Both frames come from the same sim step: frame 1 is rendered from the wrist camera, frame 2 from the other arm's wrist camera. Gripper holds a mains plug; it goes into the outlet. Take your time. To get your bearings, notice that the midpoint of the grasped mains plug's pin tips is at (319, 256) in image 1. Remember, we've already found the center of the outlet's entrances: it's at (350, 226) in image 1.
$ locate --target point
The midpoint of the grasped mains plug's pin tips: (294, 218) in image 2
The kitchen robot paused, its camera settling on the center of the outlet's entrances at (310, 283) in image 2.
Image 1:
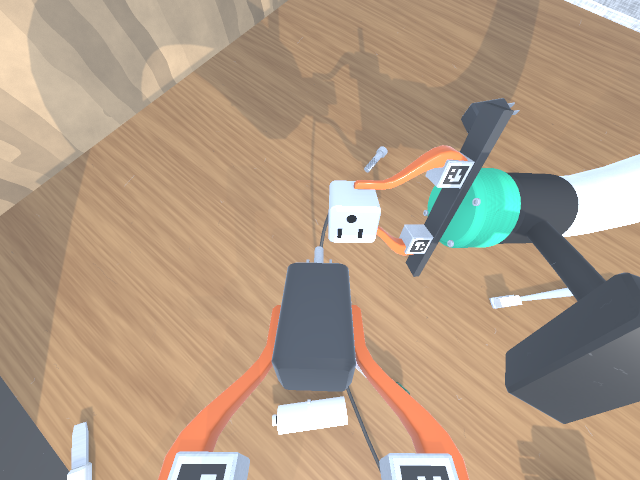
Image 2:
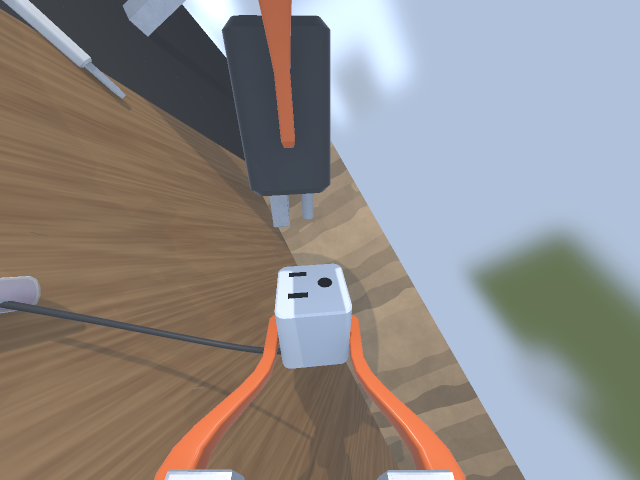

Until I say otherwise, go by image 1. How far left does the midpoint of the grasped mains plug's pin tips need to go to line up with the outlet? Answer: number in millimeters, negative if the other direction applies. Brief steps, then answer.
Tip at (319, 256), outlet at (350, 226)
Gap along the axis ≈ 20.6 mm
Pushed straight in, it lands at (320, 232)
Its miss has a component of 30.4 px left
Scale that way ≈ 1.64 px/mm
Offset = 30.4 / 1.64 = 18.5 mm
Final answer: -18.5

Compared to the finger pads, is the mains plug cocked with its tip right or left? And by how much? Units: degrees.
Right, 1°

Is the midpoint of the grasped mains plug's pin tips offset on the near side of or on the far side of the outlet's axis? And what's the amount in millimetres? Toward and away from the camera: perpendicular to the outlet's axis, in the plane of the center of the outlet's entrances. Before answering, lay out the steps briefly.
Image 1: tip at (319, 256), outlet at (350, 226)
Image 2: tip at (294, 218), outlet at (310, 283)
Let g be the gap along the axis, d the offset away from image 1's camera, and s the offset to the right in image 1
s ≈ -18.6 mm
In image 1 it looks 14.3 mm out along the axis: 0.63 g + 0.77 d + 0.08 s = 14.3
In image 2 it looks -5.6 mm across the axis (right is positive): -1.0 d + 0.1 s = -5.6
Solving: g = 20.5 mm, d = 3.7 mm
Final answer: Far side, 3.7 mm

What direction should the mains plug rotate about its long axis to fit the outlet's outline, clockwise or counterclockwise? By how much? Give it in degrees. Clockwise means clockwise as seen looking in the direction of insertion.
Clockwise, 1°
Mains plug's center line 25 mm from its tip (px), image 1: (317, 294)
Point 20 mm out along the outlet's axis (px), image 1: (353, 250)
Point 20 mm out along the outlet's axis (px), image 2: (308, 241)
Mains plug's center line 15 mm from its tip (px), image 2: (291, 184)
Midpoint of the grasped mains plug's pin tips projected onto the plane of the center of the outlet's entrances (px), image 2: (297, 258)
